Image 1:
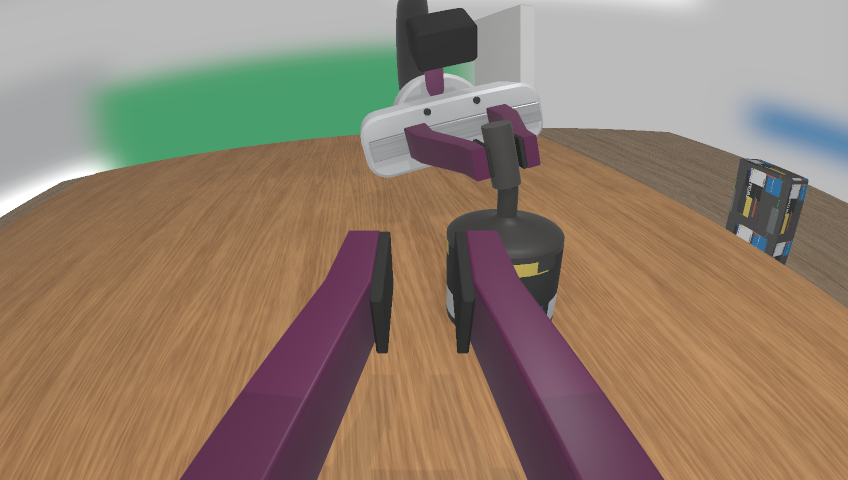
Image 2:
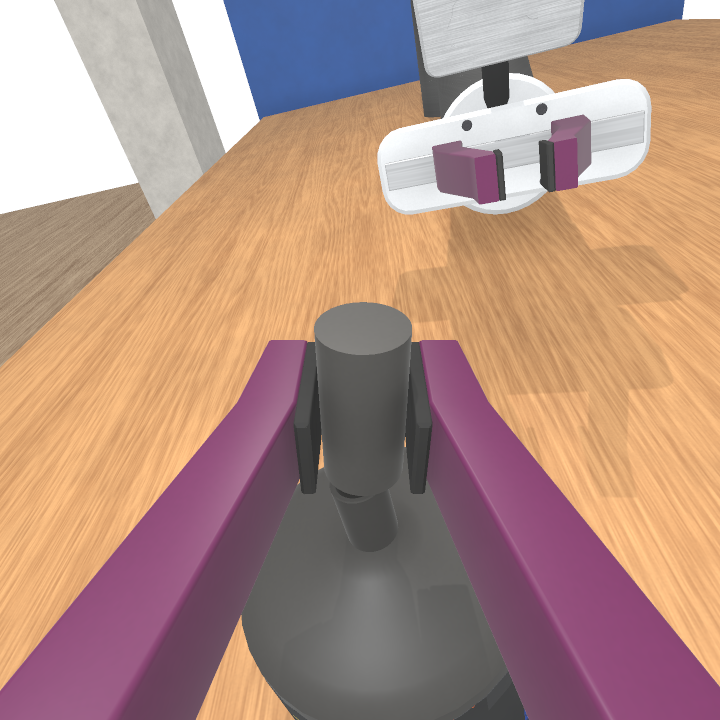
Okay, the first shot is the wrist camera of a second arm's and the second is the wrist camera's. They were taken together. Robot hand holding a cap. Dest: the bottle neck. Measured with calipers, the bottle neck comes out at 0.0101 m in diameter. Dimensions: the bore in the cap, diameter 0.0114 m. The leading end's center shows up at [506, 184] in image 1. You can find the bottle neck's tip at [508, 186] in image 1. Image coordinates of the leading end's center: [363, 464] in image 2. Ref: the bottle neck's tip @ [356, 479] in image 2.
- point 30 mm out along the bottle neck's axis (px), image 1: [510, 124]
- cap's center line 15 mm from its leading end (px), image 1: [501, 154]
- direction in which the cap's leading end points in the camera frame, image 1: [0.23, 0.88, 0.42]
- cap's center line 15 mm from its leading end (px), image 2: [363, 401]
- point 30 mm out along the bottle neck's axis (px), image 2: [311, 341]
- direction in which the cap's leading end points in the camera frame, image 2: [0.00, 0.82, 0.58]
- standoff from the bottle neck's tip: 1.5 mm
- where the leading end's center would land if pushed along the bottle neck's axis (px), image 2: [365, 470]
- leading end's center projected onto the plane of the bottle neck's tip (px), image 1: [506, 187]

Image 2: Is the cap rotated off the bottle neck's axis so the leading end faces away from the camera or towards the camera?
away

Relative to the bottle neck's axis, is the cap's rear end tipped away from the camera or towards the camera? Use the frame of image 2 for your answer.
towards

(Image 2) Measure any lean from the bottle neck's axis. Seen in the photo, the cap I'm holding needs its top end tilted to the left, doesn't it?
Yes

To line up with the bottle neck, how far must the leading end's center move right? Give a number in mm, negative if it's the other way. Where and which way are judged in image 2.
-1.9

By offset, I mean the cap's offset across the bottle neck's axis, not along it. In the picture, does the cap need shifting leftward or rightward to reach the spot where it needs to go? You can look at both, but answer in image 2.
It needs shifting leftward.

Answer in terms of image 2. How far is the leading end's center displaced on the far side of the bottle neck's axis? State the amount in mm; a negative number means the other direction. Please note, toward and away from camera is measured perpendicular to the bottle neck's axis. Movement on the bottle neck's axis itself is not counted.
1.3

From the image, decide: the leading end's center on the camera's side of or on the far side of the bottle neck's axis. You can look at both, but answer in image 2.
far side
